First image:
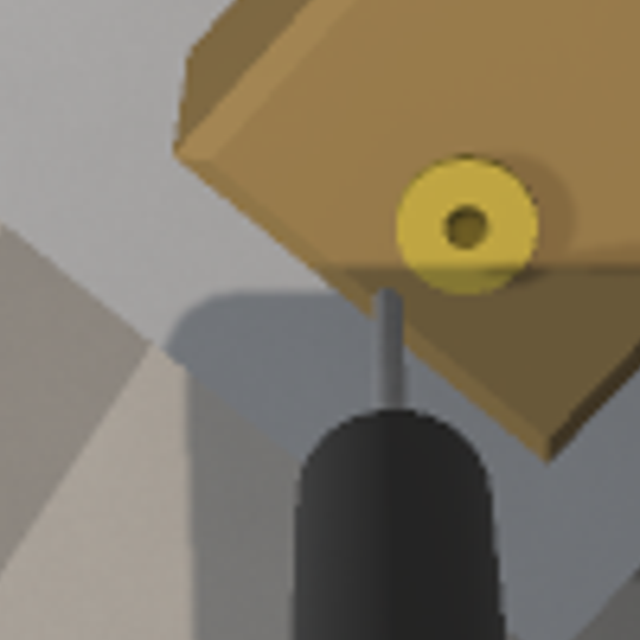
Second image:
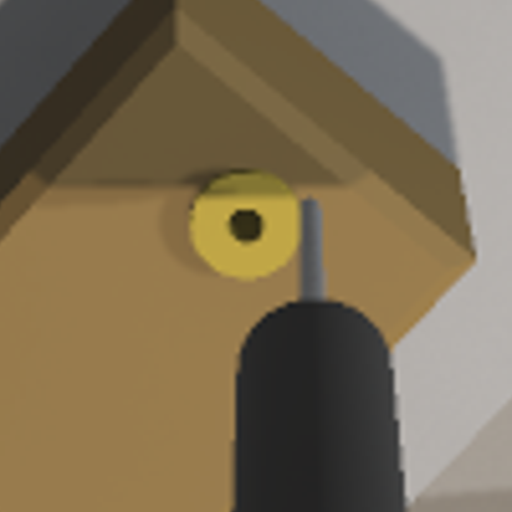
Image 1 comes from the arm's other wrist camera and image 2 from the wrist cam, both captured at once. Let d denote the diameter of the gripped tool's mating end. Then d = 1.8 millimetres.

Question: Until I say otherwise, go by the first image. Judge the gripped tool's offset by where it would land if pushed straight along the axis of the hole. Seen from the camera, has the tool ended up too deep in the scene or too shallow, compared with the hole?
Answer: Too deep
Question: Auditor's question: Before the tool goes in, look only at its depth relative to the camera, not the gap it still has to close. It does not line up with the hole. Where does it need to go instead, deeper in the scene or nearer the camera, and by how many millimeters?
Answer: Nearer the camera, 2.8 mm
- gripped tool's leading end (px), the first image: [387, 288]
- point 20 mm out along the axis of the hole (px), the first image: [477, 332]
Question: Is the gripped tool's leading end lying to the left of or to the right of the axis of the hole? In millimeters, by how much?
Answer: left, 5.4 mm
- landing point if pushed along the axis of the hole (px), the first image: [386, 274]
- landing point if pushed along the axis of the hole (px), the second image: [309, 188]
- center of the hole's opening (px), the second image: [246, 225]
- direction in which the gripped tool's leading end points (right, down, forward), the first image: [0.01, -0.29, 0.96]
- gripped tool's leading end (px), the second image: [309, 198]
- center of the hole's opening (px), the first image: [466, 227]
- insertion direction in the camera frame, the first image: [0.01, -0.30, 0.95]
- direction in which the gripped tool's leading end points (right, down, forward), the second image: [0.01, -0.29, 0.96]
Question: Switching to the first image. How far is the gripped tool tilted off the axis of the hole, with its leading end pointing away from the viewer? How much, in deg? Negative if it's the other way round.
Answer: 1
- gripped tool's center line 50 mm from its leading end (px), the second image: [317, 447]
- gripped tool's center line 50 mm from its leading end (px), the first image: [397, 594]
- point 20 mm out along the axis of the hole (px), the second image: [242, 309]
